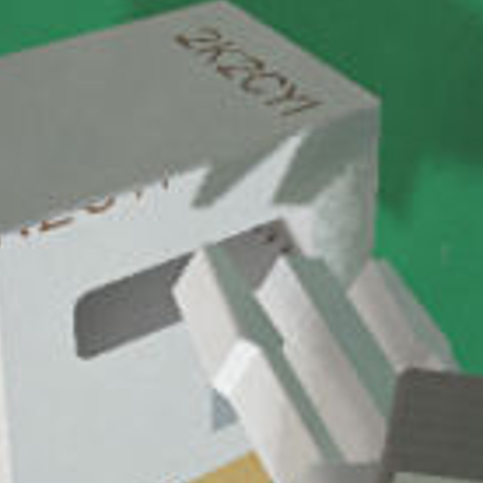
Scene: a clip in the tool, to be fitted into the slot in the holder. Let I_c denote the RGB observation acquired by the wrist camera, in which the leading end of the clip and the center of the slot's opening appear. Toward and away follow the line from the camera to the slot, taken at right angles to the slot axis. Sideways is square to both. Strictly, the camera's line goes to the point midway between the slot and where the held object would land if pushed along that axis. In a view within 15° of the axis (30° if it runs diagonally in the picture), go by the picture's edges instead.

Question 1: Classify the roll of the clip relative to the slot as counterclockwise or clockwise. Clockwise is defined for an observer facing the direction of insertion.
clockwise
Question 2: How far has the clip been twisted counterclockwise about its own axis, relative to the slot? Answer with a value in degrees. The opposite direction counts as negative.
-24
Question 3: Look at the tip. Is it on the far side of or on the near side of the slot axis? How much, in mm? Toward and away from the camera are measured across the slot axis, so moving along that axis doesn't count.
far side, 0.4 mm
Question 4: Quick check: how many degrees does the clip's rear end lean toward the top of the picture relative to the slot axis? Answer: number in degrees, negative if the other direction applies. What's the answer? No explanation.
-14
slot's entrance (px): (200, 281)
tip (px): (285, 275)
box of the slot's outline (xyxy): [73, 210, 313, 358]
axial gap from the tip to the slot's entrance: 6.2 mm
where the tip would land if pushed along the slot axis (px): (242, 239)
